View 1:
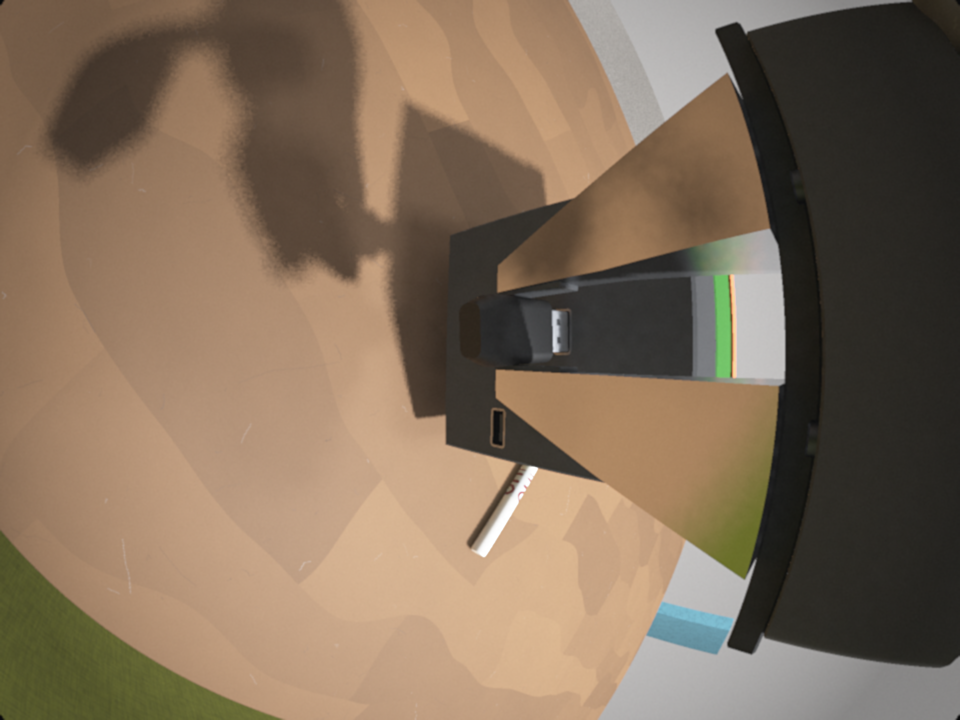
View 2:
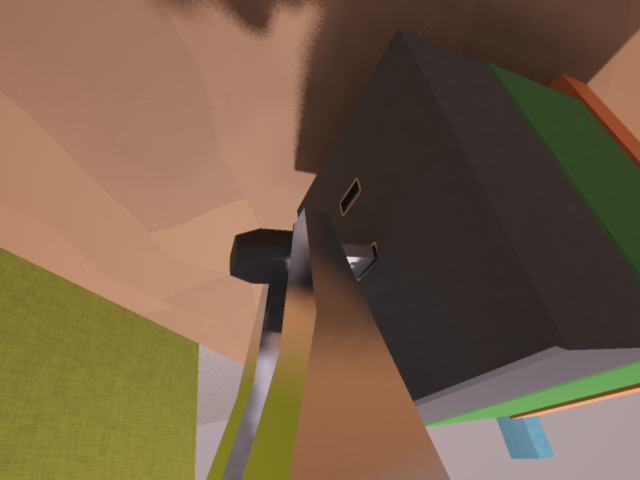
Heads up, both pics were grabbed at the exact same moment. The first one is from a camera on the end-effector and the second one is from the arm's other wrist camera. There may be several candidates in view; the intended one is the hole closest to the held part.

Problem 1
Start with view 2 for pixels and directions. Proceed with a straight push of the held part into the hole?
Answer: Not yet. Tilt the held part's rear end 3.1° toward the viewer, pivoting on its tip. Then slide it straight in.
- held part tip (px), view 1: (562, 331)
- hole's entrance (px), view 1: (562, 331)
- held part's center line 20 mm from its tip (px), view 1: (522, 331)
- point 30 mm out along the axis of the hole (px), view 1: (497, 323)
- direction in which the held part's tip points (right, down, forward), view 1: [0.70, -0.05, 0.71]
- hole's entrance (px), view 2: (366, 262)
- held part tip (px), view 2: (364, 262)
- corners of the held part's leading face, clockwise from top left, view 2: (371, 245), (375, 258), (358, 278), (355, 265)
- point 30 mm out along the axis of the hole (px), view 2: (270, 253)
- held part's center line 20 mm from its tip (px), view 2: (301, 259)
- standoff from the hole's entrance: 1 mm
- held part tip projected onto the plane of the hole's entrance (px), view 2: (366, 262)
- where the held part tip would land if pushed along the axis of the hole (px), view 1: (562, 331)
